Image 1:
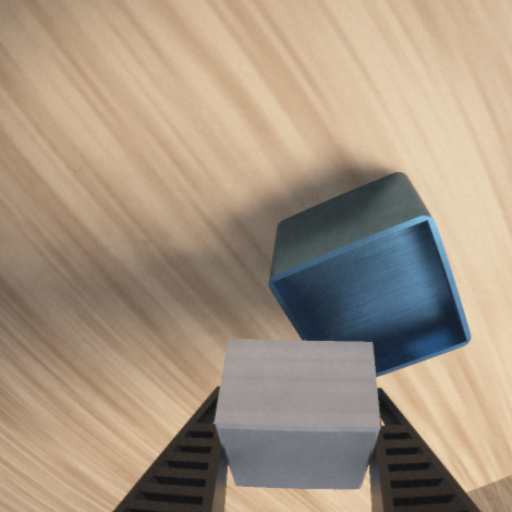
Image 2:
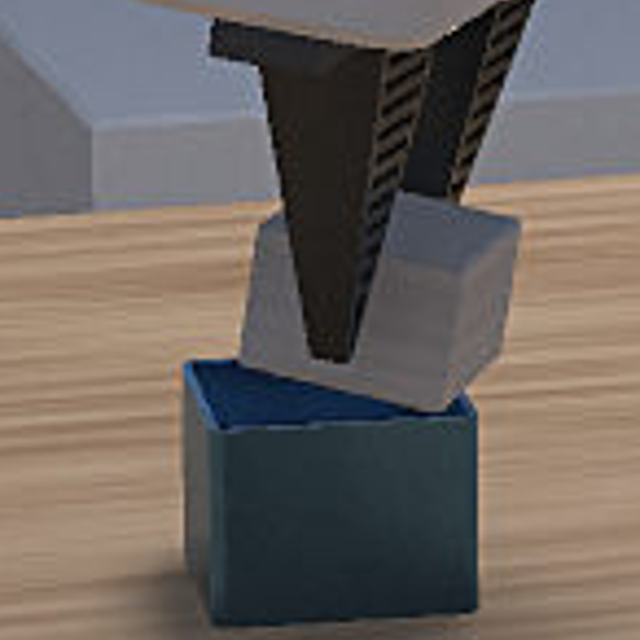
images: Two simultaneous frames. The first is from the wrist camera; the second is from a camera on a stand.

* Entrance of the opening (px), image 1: [377, 313]
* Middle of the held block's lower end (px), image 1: [300, 380]
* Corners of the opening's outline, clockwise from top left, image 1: [272, 282], [427, 219], [467, 341], [337, 386]
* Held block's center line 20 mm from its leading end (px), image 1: [297, 458]
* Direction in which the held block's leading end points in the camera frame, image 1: [0.02, -0.74, 0.67]
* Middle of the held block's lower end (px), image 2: [370, 362]
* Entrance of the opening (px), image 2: [326, 388]
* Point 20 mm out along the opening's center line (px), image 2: [324, 255]
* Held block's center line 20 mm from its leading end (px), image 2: [391, 227]
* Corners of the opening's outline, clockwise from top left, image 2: [189, 362], [427, 350], [470, 415], [218, 429]
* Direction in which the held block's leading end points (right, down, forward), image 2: [-0.15, 0.96, 0.22]
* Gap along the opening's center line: 9.5 mm
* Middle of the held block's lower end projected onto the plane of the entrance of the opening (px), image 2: [371, 427]
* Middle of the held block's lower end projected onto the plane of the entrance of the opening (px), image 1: [300, 353]

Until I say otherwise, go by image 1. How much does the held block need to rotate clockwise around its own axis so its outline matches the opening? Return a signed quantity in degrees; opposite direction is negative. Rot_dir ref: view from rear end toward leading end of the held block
-26.5

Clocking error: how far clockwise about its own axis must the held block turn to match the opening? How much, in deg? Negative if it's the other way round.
-26.5

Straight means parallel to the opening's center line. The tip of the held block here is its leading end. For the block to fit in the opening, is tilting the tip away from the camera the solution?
Yes

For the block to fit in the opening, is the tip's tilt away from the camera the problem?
No

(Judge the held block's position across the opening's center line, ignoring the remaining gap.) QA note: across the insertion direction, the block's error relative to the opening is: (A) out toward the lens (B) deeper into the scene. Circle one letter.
B

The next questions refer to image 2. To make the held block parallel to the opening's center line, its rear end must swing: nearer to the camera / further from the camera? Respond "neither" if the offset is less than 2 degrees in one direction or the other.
Further
